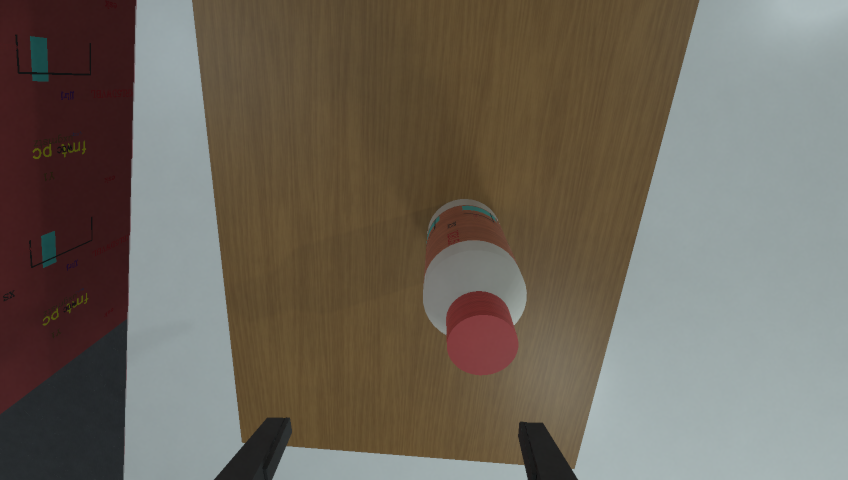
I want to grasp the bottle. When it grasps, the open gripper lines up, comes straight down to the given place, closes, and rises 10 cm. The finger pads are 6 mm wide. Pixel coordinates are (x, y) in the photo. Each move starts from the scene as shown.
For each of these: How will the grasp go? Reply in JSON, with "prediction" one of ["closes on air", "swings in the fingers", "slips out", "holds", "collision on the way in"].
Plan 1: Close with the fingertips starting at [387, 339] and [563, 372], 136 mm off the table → {"prediction": "closes on air"}
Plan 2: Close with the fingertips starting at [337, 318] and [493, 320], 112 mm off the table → {"prediction": "collision on the way in"}
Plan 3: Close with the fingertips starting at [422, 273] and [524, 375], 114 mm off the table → {"prediction": "holds"}
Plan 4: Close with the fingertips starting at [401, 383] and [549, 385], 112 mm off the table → {"prediction": "closes on air"}
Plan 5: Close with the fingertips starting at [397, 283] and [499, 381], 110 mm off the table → {"prediction": "slips out"}
